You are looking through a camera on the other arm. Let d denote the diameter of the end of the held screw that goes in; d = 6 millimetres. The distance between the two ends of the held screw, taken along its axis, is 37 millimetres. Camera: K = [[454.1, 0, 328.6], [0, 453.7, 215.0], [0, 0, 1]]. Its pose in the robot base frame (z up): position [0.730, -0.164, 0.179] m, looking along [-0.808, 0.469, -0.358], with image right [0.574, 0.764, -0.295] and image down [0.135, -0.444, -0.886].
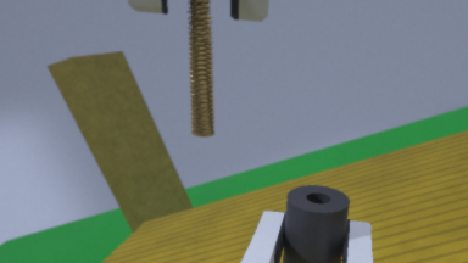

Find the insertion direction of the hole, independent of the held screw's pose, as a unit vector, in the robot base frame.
[-0.31, -0.25, -0.92]

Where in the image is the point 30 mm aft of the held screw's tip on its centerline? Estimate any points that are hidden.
(199, 5)

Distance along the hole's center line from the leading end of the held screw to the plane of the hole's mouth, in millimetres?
19.2 mm

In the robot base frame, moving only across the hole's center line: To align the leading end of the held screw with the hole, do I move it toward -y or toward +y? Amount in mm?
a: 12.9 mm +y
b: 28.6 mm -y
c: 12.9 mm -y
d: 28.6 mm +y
d

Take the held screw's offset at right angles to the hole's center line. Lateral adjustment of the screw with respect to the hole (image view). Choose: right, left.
Right

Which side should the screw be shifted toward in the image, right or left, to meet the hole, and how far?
Right, 31.9 mm

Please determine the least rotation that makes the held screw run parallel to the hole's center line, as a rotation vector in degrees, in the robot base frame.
[1, 3, -1]

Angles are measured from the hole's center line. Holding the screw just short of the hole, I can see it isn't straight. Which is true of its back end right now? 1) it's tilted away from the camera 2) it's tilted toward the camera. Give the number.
1

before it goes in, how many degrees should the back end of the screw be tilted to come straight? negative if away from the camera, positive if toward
+2.8°

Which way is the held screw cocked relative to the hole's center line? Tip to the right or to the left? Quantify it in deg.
Right, 0.5°

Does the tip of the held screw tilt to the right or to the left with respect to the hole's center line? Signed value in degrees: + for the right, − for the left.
+0.5

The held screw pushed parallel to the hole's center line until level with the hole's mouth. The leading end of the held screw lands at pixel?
(204, 201)

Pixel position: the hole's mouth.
(318, 198)

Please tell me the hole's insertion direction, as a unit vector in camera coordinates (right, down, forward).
[-0.10, 0.88, 0.46]

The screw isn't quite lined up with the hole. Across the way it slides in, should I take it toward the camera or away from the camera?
away

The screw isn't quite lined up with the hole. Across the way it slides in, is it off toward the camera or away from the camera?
toward

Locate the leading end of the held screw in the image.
(203, 134)

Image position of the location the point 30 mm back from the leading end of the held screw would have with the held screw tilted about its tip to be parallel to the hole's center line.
(199, 5)

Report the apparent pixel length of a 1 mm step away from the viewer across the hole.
1.5

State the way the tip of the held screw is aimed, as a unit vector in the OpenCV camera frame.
[-0.09, 0.90, 0.42]

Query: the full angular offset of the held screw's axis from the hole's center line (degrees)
2.9°
